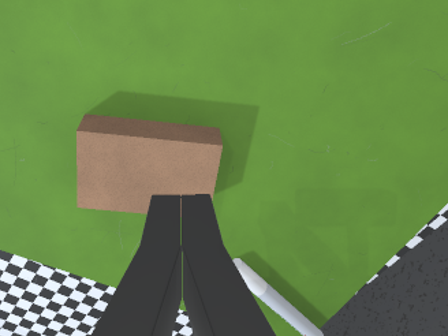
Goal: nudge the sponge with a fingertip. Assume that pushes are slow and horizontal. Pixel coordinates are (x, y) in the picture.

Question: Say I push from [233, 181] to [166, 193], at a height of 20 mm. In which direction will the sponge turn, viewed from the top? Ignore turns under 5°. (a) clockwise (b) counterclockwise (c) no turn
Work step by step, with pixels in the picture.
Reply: In the picture, it goes mostly left.
The center of mass is at [147, 167].
The push's line passes below the center of mass.
Pushing left, below the center of mass, turns it clockwise.
Answer: a
